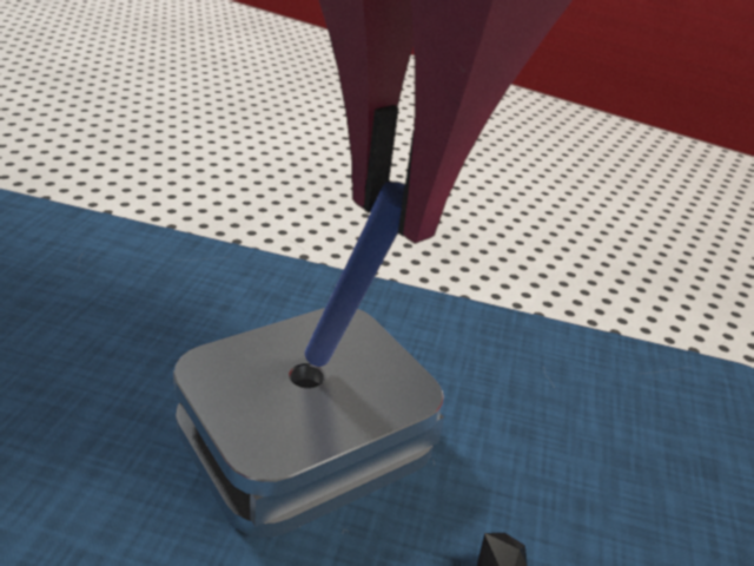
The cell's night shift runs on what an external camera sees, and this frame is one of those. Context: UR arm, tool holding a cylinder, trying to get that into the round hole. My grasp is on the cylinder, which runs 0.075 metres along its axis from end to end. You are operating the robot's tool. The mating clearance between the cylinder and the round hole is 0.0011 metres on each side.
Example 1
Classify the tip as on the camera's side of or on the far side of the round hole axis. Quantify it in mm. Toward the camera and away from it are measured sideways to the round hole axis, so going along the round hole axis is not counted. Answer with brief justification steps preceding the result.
Tip at (317, 354), round hole at (307, 375)
Gap along the axis ≈ 6.4 mm
Pushed straight in, it lands at (316, 370)
Its miss has a component of 5.5 px away from the camera
Scale that way ≈ 2.17 px/mm
Offset = 5.5 / 2.17 = 2.5 mm
=> far side, 2.5 mm
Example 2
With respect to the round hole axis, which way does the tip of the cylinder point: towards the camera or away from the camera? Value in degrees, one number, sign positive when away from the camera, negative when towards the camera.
19
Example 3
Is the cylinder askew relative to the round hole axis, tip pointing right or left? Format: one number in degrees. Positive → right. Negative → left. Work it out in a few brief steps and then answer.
Tip at (317, 354)
50 mm back along its center line: (366, 258)
If it were straight, that would be at (329, 212)
The difference has a component of 39.2 px right
At about 3.84 px/mm, that's 39.2 / 3.84 = 10.2 mm
Its back end leans asin(10.2 / 50) = 12° that way, so its tip points left
=> -12
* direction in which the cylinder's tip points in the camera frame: [-0.31, 0.56, 0.77]
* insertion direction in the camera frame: [-0.11, 0.82, 0.56]
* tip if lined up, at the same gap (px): (308, 359)
